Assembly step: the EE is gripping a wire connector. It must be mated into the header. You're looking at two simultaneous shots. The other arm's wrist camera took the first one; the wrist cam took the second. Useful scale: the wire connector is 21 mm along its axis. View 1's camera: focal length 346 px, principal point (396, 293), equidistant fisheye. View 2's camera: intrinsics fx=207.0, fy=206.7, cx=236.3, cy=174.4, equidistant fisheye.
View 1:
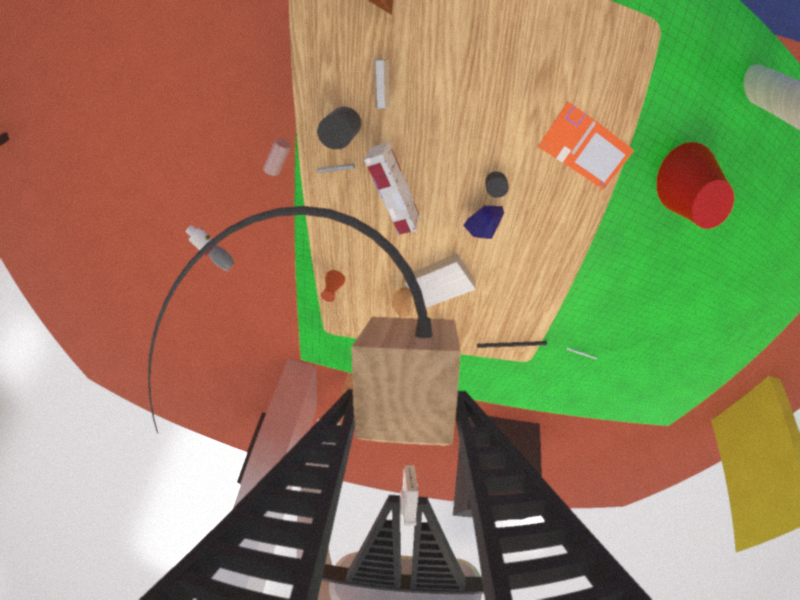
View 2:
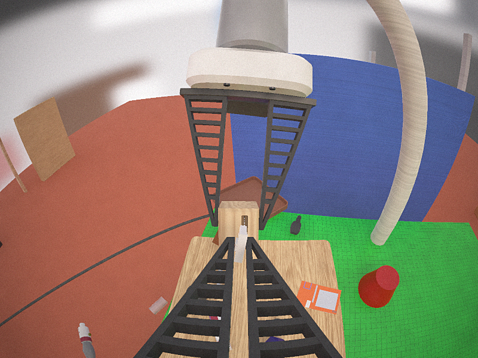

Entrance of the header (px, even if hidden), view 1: (420, 426)
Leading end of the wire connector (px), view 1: (410, 477)
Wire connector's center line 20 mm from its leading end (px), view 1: (408, 508)
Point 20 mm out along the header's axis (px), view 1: (417, 466)
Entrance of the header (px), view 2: (244, 225)
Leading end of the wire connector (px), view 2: (241, 236)
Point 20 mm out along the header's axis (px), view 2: (245, 233)
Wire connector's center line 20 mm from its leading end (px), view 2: (240, 248)
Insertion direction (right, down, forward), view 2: [0.02, -0.05, 1.00]
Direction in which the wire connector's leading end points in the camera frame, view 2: [0.04, -0.04, 1.00]
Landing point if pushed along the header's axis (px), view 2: (241, 225)
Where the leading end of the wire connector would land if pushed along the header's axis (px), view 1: (412, 426)
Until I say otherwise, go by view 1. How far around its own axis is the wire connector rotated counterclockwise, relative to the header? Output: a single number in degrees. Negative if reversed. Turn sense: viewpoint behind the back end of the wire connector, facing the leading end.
-10
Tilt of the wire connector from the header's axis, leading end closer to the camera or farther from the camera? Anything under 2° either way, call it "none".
none
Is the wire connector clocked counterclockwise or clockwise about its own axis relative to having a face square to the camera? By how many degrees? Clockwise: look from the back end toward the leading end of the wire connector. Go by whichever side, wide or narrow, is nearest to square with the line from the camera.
Clockwise, 8°
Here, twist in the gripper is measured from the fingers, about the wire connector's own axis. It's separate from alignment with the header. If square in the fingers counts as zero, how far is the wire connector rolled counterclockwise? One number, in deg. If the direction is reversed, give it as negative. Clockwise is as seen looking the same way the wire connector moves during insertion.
-10
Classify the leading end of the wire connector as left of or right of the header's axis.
Left
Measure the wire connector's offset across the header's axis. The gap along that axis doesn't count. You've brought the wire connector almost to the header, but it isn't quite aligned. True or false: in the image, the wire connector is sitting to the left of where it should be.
True
